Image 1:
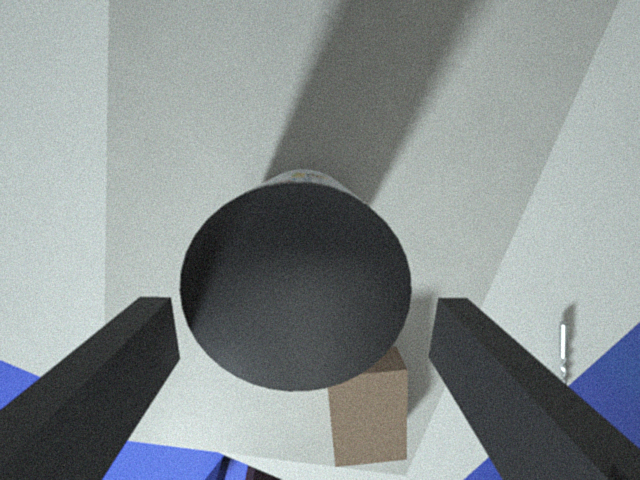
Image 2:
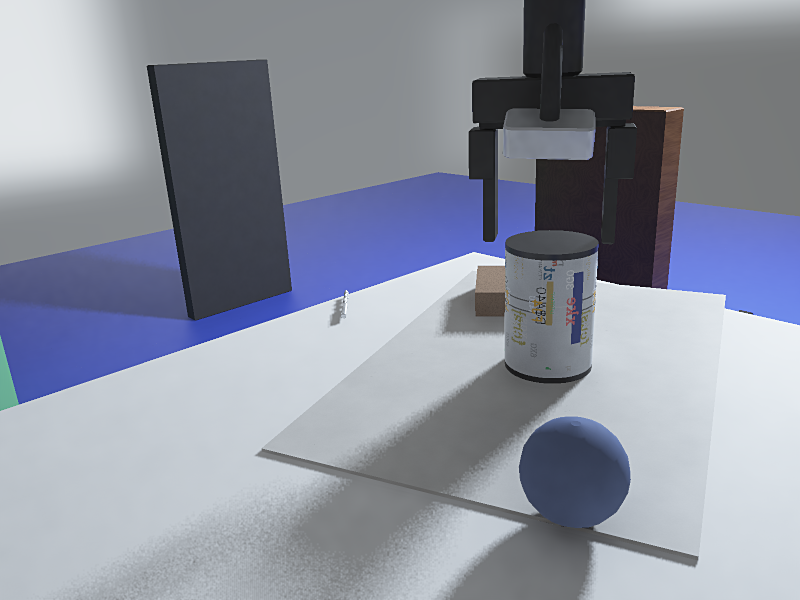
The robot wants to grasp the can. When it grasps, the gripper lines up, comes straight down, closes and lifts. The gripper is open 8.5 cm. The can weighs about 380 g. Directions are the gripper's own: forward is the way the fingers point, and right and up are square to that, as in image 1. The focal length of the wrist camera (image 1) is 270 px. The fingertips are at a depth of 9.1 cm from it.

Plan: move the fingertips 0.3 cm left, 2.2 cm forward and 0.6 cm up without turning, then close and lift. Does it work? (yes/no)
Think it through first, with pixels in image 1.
Open fingertips: (193, 279) and (401, 280)
Their height above the table: 8.6 cm
Way in: clear.
The fingers overlap it by 2.4 cm from their tips.
Width at the pads: 7.3 cm
Once gripped, the pads press on it head-on.
Weight: about 380 g
Center of mass: (302, 246), 0.4 cm horizontally from the middle of where it's gripped
The pads can hold that.
Answer: yes

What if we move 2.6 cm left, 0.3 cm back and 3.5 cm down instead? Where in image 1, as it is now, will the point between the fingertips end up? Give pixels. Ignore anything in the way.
(233, 415)

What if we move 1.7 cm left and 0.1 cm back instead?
(255, 327)

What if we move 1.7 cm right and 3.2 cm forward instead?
(345, 284)

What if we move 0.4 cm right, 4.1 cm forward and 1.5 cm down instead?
(315, 303)
